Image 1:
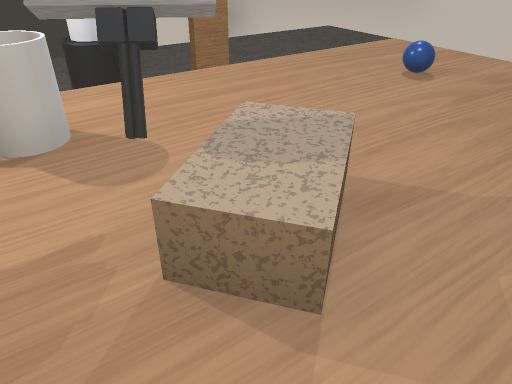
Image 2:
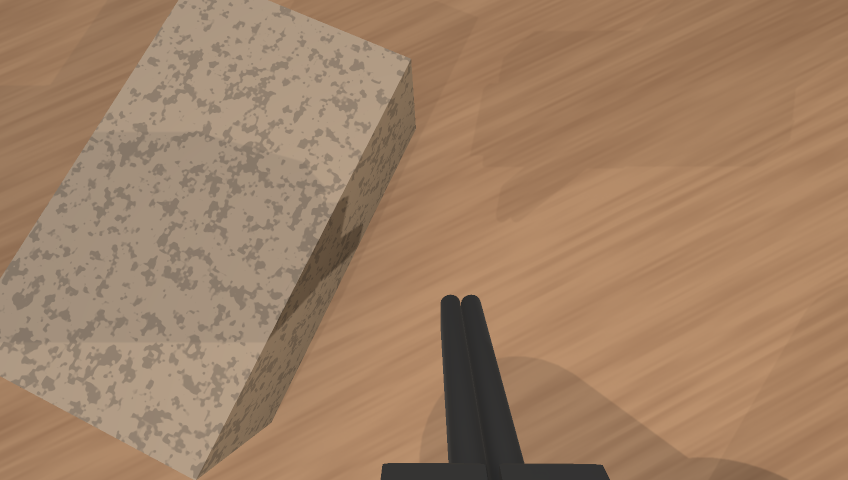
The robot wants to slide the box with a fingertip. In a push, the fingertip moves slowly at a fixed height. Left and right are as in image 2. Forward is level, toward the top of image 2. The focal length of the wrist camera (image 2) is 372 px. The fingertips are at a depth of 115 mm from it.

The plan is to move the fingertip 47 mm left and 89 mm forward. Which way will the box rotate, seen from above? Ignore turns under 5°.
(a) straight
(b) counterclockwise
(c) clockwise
b

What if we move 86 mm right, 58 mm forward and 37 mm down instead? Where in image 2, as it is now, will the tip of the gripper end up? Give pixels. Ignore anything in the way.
(649, 173)

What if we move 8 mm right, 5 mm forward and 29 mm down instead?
(474, 298)

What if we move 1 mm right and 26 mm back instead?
(463, 403)

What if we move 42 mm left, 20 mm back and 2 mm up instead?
(319, 381)
